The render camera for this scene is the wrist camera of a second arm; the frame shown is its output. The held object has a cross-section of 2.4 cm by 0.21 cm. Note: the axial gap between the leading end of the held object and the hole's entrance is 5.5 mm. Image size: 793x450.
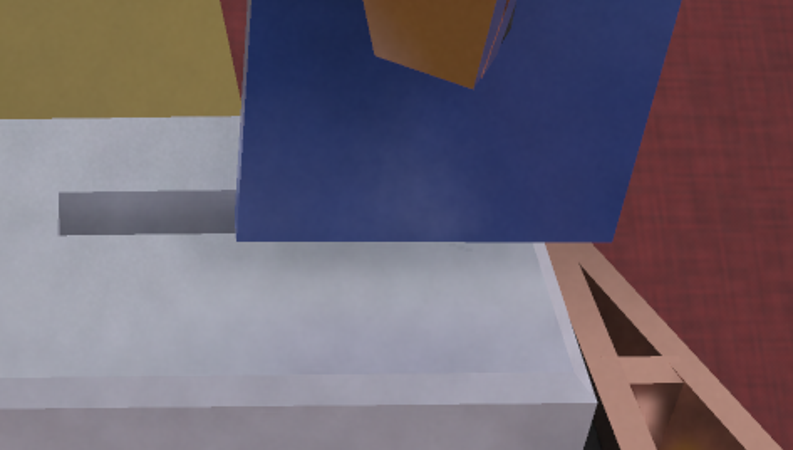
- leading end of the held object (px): (420, 232)
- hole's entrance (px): (242, 211)
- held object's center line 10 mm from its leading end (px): (440, 116)
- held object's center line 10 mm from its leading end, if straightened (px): (440, 116)
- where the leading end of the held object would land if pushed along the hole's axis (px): (410, 290)

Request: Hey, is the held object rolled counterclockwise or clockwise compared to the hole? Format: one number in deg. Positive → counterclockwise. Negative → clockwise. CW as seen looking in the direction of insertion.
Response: -1

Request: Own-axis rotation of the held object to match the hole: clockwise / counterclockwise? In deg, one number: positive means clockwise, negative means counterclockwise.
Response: -1

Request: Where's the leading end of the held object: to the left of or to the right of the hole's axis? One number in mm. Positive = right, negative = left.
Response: 12.0

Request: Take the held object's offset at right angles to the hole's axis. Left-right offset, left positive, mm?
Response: -12.0 mm

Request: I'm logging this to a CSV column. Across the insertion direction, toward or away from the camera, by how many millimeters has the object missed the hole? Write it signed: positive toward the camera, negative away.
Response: 5.4

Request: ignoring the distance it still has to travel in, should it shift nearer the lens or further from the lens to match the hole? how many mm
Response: further from the lens, 5.4 mm
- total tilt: 0°
